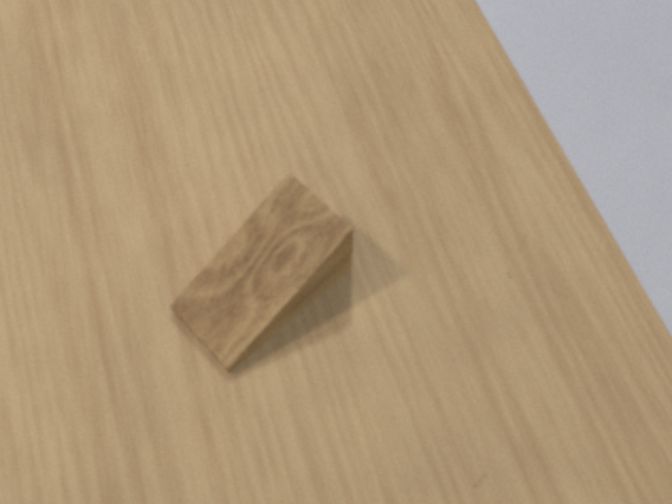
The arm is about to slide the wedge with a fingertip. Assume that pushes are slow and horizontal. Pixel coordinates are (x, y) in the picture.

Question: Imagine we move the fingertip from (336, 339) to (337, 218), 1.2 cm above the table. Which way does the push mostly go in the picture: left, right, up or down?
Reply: up

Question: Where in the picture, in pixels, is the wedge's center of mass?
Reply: (276, 263)

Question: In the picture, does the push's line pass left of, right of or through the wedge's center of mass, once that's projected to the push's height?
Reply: Right of it

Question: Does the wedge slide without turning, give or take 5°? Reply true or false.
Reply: false
